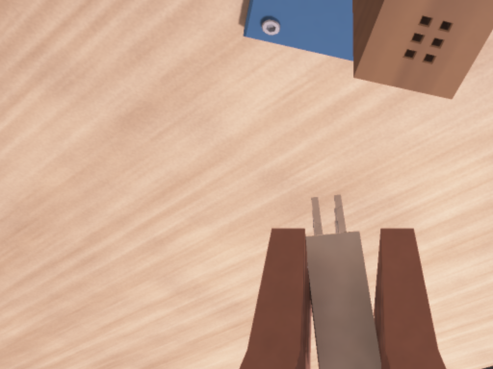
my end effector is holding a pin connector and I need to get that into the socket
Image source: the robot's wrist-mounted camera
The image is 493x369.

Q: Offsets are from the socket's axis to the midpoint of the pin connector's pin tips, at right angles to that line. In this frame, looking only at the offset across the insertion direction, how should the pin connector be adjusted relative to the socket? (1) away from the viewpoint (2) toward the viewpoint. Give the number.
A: 2
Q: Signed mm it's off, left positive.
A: 17.2 mm
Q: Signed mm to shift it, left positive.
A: -17.2 mm
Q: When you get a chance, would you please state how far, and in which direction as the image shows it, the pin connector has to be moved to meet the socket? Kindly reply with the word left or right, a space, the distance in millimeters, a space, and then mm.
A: right 17.2 mm
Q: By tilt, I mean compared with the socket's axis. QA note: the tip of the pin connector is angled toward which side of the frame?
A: Left
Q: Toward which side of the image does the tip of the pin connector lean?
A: Left
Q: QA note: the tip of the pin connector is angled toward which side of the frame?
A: Left
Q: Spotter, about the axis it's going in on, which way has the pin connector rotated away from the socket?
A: Counterclockwise
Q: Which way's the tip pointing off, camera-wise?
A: Toward the camera.
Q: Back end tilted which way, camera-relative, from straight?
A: Away from the camera.
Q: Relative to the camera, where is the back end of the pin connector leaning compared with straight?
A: Away from the camera
